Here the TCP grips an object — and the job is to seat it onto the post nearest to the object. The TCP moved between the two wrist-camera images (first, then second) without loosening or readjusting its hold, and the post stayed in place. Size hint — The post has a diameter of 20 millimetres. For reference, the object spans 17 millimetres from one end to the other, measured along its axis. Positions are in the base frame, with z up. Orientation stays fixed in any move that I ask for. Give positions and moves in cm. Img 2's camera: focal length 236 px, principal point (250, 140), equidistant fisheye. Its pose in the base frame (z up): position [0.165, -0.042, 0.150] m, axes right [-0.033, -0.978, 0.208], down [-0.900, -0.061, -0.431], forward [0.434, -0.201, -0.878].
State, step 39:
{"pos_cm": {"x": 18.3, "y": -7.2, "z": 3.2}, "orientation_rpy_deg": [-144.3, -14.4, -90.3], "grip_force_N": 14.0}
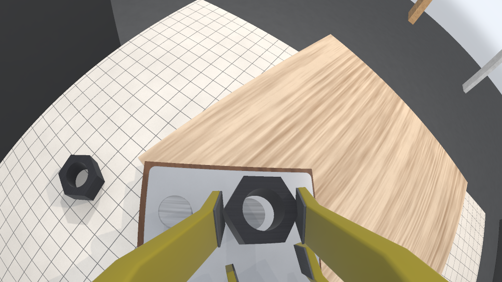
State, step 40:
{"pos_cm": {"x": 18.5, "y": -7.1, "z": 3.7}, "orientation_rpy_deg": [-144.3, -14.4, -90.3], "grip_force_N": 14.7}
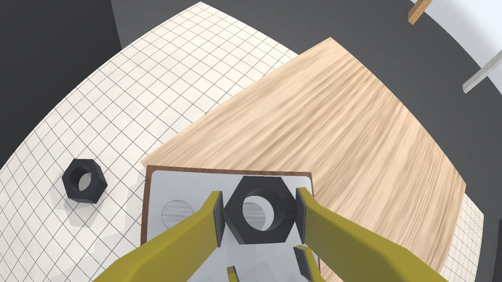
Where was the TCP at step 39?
{"x": 18.3, "y": -7.2, "z": 3.2}

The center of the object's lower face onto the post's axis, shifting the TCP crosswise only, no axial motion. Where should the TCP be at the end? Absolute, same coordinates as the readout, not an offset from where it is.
{"x": 18.5, "y": -7.1, "z": 3.7}

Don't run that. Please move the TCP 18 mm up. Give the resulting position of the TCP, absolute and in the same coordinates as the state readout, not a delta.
{"x": 18.5, "y": -7.1, "z": 5.5}
